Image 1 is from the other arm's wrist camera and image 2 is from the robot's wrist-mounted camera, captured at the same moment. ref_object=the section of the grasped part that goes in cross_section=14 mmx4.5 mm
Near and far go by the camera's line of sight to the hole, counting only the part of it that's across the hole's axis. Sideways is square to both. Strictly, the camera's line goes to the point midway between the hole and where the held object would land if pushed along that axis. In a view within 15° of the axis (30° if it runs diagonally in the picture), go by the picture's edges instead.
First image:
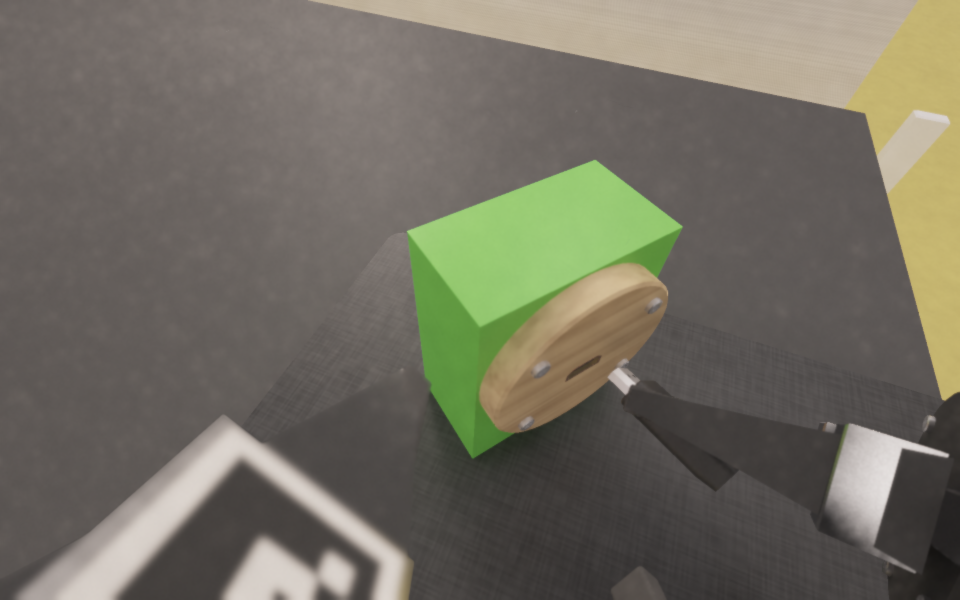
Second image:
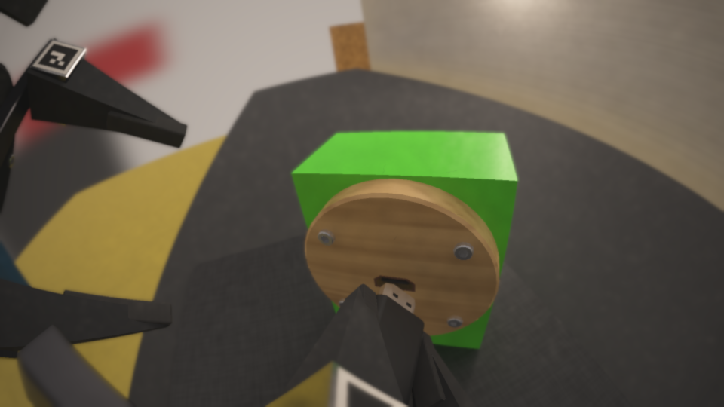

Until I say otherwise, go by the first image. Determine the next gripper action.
Tilt the grasped part's tail end 4 degrees to the left, pivoting on its leading end. Twist it 44 degrees anticlockwise, as seen from its tail end. Move the grasped part 8 mm to the left and 3 mm further from the camera. Then push it straight in.
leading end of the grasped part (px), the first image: (618, 372)
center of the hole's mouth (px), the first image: (584, 367)
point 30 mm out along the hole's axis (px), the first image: (642, 433)
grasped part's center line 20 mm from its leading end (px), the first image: (663, 414)
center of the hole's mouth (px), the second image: (394, 283)
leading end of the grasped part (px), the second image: (400, 293)
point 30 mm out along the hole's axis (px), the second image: (370, 347)
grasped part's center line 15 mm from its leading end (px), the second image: (391, 327)
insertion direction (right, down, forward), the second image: [0.33, -0.54, 0.78]
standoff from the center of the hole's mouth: 10 mm
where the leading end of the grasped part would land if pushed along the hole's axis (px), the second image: (406, 273)
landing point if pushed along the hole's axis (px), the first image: (599, 351)
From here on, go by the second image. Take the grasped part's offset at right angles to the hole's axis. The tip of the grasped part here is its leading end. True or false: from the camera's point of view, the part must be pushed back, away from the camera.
True
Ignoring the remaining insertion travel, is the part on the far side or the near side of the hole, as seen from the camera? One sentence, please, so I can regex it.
It is on the near side.
